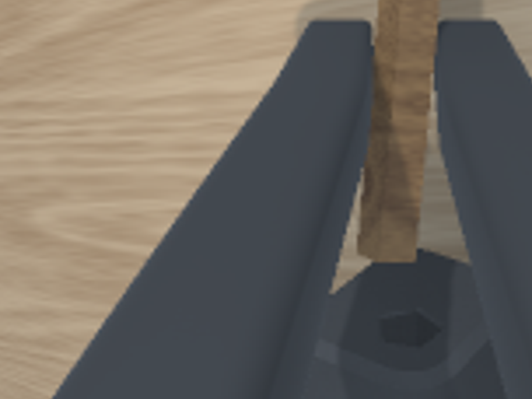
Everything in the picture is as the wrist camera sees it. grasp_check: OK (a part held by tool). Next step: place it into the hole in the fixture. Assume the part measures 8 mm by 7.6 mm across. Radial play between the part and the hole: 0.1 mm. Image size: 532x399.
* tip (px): [388, 256]
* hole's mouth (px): [408, 327]
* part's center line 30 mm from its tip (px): [409, 25]
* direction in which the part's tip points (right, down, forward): [-0.09, 1.00, 0.02]
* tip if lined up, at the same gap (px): [407, 262]

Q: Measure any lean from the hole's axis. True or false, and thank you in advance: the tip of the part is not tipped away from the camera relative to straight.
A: True

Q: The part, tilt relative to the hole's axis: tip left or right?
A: left

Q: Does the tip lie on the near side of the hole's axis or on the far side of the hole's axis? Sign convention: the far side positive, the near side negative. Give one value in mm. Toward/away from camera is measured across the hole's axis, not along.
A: 1.6

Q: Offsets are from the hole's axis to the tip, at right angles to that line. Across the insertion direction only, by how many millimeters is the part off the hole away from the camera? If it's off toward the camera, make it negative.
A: +1.6 mm
